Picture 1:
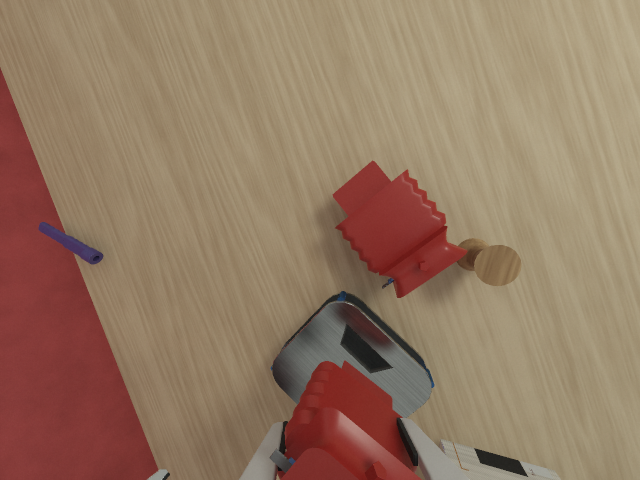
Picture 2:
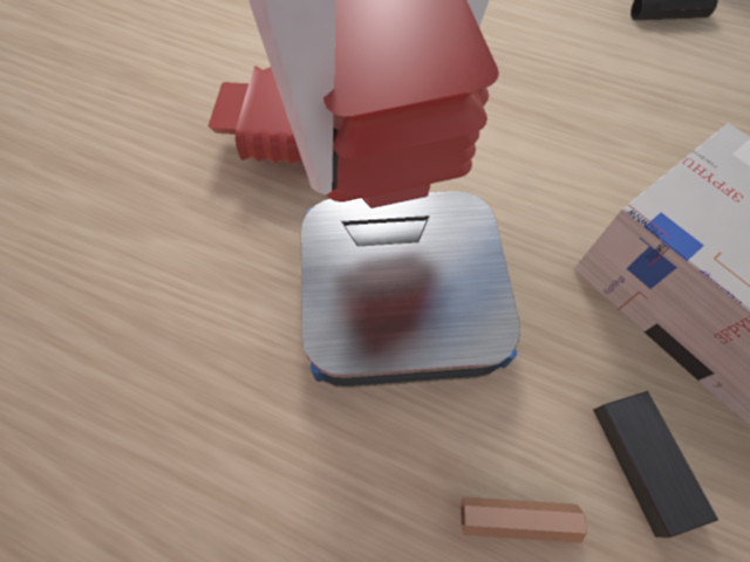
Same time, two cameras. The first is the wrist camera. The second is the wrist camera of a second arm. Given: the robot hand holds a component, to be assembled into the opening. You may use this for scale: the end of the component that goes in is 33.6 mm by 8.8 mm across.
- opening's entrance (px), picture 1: (362, 352)
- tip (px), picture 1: (363, 382)
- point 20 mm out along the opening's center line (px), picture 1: (360, 369)
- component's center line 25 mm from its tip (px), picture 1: (358, 415)
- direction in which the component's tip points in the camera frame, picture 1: [0.28, -0.11, 0.95]
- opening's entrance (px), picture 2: (386, 231)
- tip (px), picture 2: (396, 195)
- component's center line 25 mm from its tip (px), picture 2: (396, 156)
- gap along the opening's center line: 28.4 mm
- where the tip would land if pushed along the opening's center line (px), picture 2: (393, 231)
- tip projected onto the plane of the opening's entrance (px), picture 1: (365, 356)

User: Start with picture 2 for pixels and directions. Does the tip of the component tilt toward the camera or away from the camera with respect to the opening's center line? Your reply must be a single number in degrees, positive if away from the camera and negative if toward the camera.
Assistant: +3

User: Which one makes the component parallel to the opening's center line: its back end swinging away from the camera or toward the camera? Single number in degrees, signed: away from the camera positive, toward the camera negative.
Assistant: +3

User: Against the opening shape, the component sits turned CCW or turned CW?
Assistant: CCW

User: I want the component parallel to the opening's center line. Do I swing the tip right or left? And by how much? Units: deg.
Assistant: 2 deg left

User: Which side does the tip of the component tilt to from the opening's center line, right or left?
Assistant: right
